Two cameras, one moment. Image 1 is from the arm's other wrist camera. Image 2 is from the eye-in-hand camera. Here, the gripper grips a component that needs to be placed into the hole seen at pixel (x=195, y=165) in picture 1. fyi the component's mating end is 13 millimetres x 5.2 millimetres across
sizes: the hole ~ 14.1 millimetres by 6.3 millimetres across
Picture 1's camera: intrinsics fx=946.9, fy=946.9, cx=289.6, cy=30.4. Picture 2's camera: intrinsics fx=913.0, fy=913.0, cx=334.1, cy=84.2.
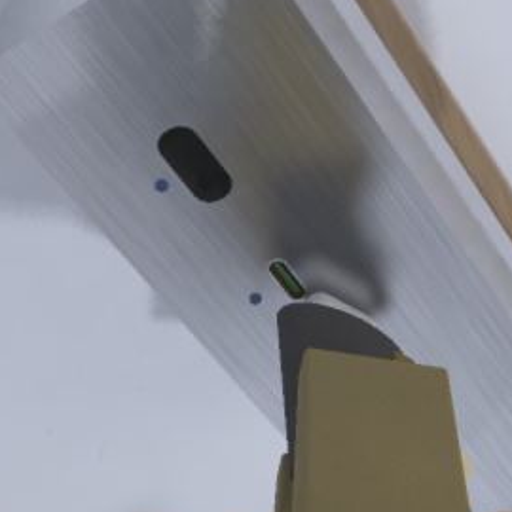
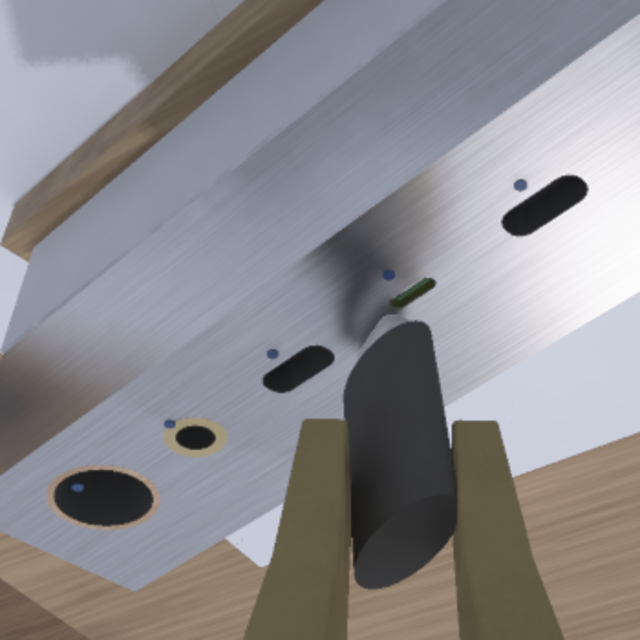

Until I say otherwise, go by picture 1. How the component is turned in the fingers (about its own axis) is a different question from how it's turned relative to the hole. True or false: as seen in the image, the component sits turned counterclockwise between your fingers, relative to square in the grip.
False
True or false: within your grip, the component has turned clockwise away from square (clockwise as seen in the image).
True
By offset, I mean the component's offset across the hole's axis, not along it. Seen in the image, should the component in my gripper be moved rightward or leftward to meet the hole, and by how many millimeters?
Leftward, 19.7 mm
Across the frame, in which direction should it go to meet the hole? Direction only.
left
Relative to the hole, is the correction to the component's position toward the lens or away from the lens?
Toward the lens
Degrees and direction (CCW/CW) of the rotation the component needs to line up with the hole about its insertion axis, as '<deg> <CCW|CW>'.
23 CW
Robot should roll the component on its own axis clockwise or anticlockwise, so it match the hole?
clockwise
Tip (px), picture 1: (338, 316)
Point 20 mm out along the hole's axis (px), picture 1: (192, 249)
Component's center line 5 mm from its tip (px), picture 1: (342, 338)
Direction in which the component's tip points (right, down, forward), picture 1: [-0.07, -0.40, 0.91]
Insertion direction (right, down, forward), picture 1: [-0.07, -0.40, 0.91]
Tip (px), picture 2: (383, 339)
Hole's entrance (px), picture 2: (544, 206)
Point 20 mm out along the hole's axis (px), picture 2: (580, 309)
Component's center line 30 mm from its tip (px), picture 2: (402, 516)
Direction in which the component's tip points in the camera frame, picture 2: [-0.04, -0.56, 0.83]
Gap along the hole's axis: 1.4 mm
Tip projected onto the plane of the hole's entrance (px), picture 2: (382, 333)
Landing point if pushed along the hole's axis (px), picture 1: (337, 310)
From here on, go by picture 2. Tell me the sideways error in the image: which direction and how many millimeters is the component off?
Left, 28.5 mm
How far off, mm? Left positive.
28.5 mm
